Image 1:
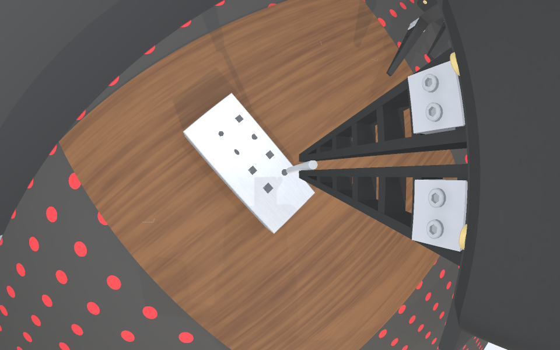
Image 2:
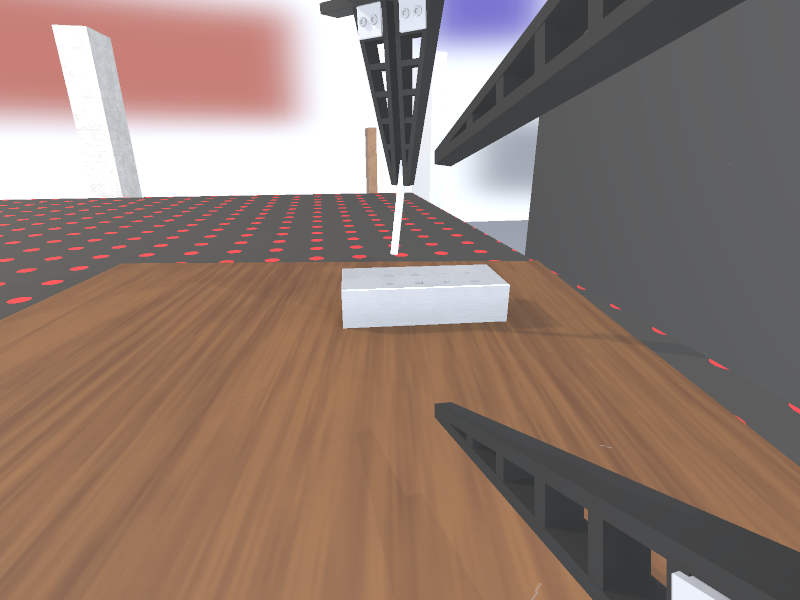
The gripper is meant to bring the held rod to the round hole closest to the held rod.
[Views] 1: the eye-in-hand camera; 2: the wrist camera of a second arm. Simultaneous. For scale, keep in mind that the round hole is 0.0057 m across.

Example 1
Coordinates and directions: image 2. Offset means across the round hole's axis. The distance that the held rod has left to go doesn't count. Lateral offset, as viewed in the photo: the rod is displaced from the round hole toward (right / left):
Right

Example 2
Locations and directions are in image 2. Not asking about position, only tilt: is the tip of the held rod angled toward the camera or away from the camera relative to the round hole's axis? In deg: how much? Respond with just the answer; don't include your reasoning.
6.0° toward

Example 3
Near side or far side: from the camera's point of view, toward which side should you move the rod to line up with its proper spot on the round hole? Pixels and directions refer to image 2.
Near side

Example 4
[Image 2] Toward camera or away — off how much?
2.2 mm away from the camera.

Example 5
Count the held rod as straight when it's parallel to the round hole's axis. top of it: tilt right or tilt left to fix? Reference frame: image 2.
left
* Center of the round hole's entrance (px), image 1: (284, 172)
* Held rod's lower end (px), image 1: (289, 170)
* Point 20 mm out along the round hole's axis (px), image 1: (293, 171)
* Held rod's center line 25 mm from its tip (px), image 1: (297, 168)
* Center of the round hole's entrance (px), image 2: (390, 283)
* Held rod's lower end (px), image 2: (394, 254)
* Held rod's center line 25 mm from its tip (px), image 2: (398, 216)
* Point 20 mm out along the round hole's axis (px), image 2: (390, 255)
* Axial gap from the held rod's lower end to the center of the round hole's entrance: 20.4 mm
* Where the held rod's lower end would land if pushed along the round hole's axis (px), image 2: (394, 282)
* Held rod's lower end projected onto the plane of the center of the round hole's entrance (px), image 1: (281, 171)
